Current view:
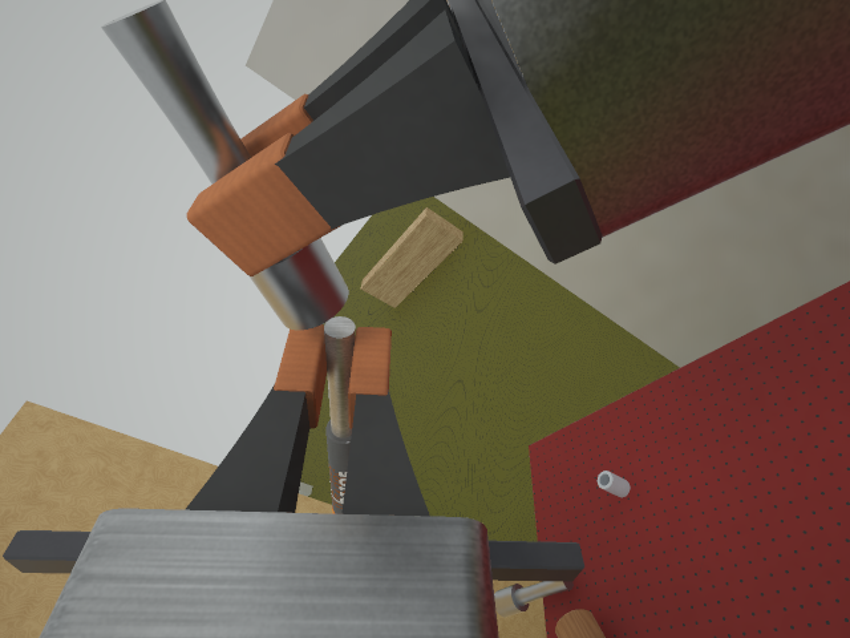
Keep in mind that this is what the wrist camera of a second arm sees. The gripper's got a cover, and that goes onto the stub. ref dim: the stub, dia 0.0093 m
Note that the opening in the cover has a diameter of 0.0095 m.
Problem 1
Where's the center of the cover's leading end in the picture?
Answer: (314, 303)
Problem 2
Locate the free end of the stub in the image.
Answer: (339, 327)
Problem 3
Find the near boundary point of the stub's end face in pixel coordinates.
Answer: (340, 338)
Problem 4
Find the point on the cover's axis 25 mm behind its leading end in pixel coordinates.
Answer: (270, 232)
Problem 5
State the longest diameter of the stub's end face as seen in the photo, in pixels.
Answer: 31
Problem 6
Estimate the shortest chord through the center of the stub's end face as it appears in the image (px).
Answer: 21
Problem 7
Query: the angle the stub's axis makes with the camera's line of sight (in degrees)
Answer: 46
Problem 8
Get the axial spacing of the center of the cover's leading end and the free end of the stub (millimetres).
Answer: 9.7
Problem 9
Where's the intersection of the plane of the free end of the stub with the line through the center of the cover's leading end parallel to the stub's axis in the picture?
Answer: (317, 328)
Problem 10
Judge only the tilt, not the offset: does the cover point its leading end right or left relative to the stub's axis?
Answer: right
